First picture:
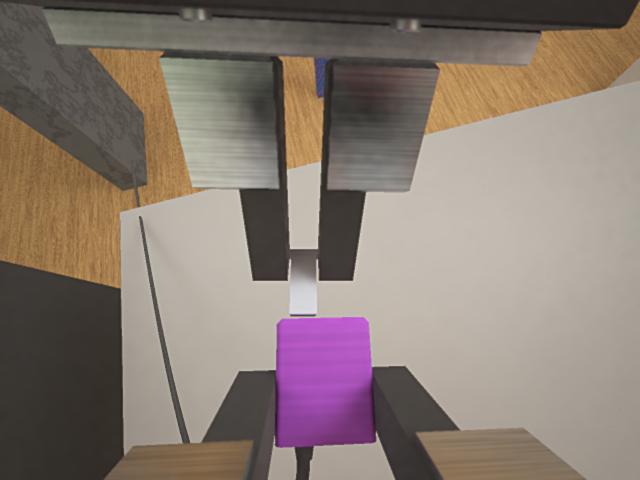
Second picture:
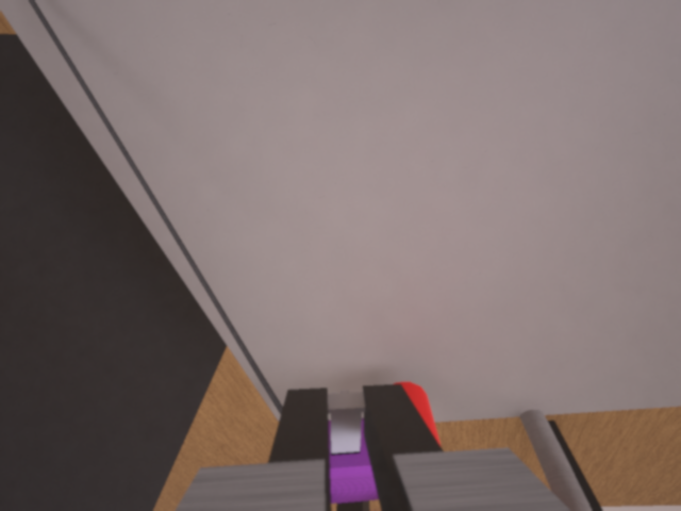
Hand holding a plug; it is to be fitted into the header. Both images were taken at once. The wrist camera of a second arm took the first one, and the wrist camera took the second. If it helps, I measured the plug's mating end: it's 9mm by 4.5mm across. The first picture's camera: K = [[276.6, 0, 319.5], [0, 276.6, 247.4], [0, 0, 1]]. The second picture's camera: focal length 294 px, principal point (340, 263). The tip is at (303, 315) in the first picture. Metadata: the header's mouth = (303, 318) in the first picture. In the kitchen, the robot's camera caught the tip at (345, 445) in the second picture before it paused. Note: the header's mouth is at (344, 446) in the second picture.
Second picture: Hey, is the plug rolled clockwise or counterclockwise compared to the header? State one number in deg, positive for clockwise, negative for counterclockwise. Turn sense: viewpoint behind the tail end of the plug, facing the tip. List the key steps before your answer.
Across its tip, its midline runs from (331, 446) to (358, 444)
Matched to the header, that would run from (331, 446) to (358, 444)
So it's rolled about 0°
=> 0
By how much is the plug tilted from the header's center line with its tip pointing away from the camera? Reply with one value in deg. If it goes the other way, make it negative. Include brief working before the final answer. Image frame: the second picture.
If it were straight, the plug would be seen about 19° from end-on
It's seen about 28° from end-on
Its tail end leans 28 - 19 = 9° farther from the camera, so its tip points closer to the camera
=> -9
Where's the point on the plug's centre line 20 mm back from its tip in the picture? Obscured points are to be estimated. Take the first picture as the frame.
(303, 259)
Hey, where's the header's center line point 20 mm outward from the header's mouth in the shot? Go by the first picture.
(302, 259)
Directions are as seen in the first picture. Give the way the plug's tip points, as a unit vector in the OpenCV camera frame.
[0.02, 0.91, -0.40]
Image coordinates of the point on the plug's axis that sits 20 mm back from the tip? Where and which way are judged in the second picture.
(345, 407)
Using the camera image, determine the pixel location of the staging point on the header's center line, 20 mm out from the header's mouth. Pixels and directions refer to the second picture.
(345, 419)
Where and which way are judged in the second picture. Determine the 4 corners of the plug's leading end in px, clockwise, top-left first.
(331, 439), (357, 437), (359, 451), (331, 453)
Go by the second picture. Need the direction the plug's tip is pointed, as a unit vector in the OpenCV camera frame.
[0.00, 0.87, 0.50]
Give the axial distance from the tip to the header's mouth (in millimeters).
0.8 mm
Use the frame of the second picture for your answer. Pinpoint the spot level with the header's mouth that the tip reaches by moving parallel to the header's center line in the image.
(345, 446)
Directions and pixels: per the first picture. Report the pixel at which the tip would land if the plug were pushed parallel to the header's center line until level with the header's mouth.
(303, 318)
